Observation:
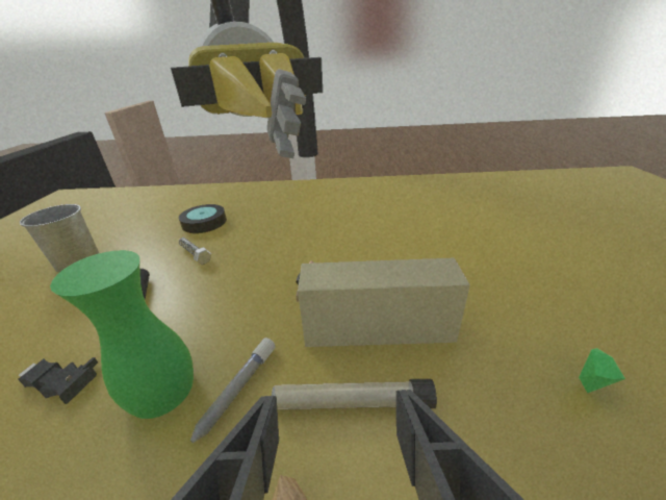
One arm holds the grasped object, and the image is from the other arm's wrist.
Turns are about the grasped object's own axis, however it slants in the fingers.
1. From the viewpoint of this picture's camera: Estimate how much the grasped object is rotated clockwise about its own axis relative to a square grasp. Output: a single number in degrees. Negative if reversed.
+17.5

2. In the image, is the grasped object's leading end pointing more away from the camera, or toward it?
toward

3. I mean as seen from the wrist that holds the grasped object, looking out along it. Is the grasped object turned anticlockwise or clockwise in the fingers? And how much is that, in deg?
17.5° anticlockwise

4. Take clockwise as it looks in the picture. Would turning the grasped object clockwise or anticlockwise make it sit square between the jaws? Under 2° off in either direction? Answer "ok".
anticlockwise

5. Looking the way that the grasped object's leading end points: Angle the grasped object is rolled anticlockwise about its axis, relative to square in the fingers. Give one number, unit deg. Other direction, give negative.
+17.5
